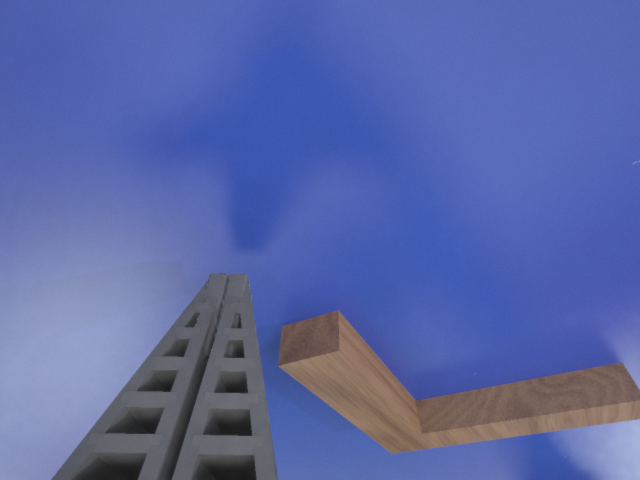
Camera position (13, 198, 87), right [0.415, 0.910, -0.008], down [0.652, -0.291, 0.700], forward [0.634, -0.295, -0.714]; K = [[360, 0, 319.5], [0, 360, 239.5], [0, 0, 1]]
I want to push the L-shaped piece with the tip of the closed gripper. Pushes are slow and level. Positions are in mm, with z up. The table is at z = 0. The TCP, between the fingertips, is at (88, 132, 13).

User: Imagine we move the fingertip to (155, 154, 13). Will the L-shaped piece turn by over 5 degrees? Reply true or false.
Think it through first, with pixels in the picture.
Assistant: The push goes from (232, 290) to (363, 365).
In the picture, it goes mostly right.
The center of mass is at (438, 402). Projected to the push's height, it's at (440, 410).
The push's line passes through the center of mass.
Pushing right, through the center of mass, slides it with almost no turn.
Answer: false
